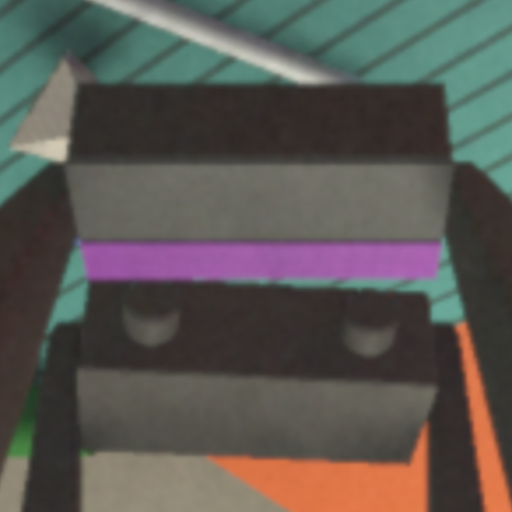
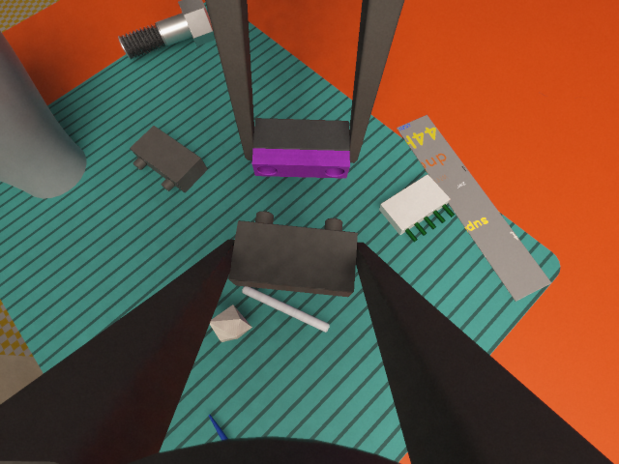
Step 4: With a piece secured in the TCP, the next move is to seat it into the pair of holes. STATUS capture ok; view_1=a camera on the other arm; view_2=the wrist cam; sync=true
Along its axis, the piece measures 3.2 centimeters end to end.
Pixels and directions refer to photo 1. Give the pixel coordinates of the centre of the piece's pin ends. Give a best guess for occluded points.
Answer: (263,303)

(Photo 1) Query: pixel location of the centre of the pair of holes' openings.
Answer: (262,238)

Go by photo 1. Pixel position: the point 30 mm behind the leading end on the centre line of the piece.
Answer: (249,405)

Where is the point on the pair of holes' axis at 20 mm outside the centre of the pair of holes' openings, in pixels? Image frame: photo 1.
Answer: (263,320)

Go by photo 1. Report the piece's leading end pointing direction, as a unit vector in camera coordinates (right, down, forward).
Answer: [0.08, -0.67, -0.74]

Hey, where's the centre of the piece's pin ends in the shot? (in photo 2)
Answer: (299,217)

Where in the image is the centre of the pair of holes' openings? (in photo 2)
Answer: (301,171)

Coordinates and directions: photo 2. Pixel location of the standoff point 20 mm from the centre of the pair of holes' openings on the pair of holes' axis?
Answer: (300,212)

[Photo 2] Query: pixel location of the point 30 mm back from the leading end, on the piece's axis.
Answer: (292,283)

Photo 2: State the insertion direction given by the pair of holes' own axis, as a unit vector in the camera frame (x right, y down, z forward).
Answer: [0.01, -0.96, 0.29]

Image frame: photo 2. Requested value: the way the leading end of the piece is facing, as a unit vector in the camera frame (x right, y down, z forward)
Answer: [0.10, -0.95, 0.30]

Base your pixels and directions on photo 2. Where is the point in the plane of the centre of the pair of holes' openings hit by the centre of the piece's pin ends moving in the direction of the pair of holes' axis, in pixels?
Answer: (300,174)

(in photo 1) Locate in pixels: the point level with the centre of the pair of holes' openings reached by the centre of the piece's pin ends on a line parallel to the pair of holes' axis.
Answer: (261,216)

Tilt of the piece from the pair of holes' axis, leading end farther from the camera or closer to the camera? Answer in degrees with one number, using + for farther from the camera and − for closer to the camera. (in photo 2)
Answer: 0

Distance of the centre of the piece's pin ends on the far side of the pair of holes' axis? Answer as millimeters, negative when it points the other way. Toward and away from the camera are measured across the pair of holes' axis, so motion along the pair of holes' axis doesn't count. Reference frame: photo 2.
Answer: 3.4

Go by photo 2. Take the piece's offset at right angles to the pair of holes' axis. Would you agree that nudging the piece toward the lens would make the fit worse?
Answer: No

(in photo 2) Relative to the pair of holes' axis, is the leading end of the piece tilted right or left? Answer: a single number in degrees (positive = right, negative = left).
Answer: 5

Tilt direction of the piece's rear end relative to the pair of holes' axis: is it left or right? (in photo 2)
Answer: Left
